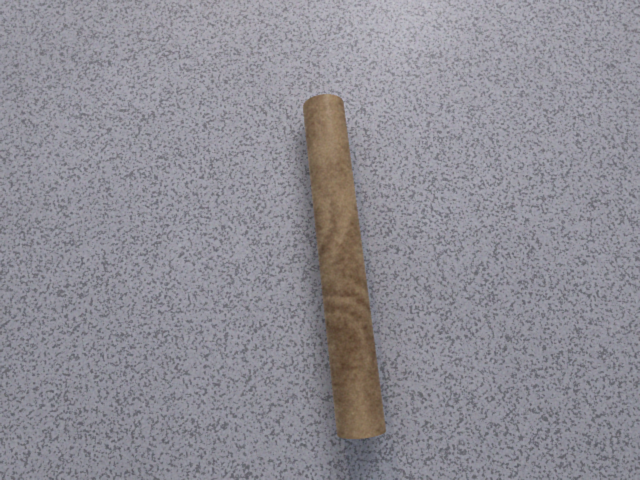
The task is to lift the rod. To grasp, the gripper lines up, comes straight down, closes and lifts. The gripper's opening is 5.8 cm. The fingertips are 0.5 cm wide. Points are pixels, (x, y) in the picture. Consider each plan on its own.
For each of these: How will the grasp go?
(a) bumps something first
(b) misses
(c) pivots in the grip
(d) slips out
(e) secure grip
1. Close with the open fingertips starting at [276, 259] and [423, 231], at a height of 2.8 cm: b
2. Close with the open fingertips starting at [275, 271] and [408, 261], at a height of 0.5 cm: e
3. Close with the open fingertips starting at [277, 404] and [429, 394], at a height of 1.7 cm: d
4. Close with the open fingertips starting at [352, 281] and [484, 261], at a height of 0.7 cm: a
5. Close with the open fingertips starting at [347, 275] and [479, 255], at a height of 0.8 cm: a
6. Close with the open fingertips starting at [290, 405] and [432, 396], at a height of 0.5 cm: e
